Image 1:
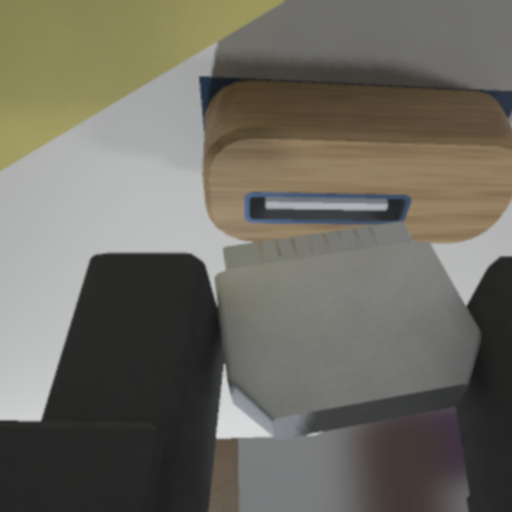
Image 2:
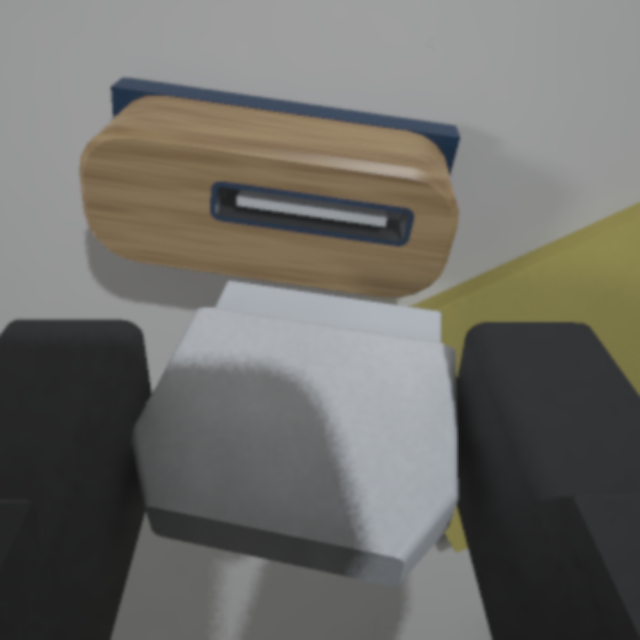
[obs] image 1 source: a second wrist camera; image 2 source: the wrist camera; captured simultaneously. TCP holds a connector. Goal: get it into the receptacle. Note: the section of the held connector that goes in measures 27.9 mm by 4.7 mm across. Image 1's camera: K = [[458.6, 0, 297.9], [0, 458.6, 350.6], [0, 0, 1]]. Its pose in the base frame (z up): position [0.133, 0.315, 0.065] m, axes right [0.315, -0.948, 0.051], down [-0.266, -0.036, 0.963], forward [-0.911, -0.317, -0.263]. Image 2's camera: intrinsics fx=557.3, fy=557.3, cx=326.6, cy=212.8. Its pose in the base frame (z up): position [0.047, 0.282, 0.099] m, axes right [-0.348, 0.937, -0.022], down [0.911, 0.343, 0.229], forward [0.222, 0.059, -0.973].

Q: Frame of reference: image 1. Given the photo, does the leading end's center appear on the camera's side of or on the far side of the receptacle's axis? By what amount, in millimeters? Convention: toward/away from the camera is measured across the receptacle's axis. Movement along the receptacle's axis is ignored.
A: camera's side, 6.0 mm
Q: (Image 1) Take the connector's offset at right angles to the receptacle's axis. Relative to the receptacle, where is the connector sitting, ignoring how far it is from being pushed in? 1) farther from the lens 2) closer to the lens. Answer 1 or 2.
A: 2
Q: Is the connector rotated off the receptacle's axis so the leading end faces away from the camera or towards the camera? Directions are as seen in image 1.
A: away
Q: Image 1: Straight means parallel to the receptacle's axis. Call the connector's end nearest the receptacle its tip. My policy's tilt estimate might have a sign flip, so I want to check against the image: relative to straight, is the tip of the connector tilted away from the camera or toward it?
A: The tip is tilted away from the camera.
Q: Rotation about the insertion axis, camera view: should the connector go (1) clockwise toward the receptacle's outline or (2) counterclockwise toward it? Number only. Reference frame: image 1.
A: 1
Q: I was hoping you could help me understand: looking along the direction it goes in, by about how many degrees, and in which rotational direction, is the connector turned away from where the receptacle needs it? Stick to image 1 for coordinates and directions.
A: 5° counterclockwise
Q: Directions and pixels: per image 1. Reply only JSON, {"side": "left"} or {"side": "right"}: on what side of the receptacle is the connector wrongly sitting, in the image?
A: {"side": "left"}
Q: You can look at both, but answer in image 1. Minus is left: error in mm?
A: -3.1 mm
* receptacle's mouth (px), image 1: (328, 209)
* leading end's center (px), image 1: (314, 244)
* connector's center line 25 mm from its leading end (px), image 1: (358, 377)
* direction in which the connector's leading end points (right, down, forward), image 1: [-0.20, -0.78, 0.59]
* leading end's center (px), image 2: (331, 307)
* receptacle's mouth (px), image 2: (311, 214)
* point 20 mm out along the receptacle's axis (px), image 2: (296, 301)
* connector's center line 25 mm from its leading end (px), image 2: (284, 492)
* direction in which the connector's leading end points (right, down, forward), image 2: [0.18, -0.56, 0.81]
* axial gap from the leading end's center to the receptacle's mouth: 14.3 mm
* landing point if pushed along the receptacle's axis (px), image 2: (336, 246)
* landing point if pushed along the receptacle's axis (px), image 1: (306, 185)
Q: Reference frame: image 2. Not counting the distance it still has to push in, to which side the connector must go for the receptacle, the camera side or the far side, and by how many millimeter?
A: To the camera side, 5.1 mm.
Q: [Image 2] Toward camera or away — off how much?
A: 5.1 mm away from the camera.
